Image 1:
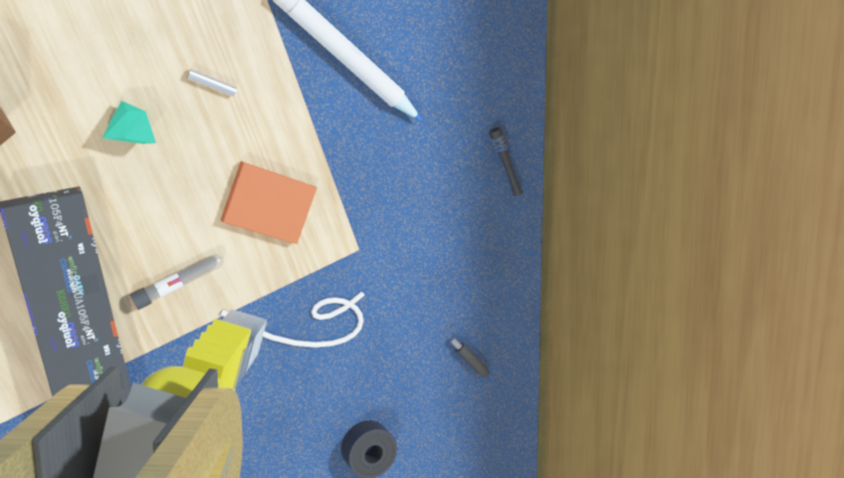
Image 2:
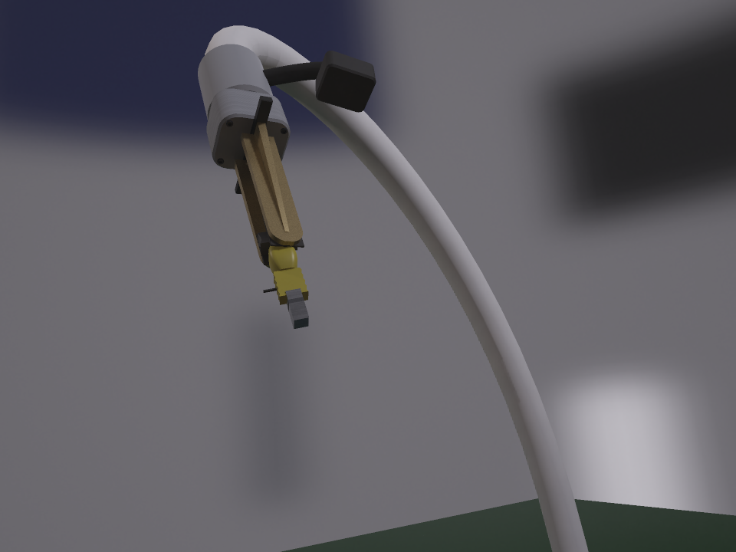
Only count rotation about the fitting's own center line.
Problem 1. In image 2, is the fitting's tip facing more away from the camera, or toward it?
Toward
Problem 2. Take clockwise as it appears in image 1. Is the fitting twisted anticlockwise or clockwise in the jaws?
Clockwise
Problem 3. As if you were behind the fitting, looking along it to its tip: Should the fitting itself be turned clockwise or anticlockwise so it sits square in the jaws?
Anticlockwise
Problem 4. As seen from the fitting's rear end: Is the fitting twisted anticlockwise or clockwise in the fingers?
Clockwise
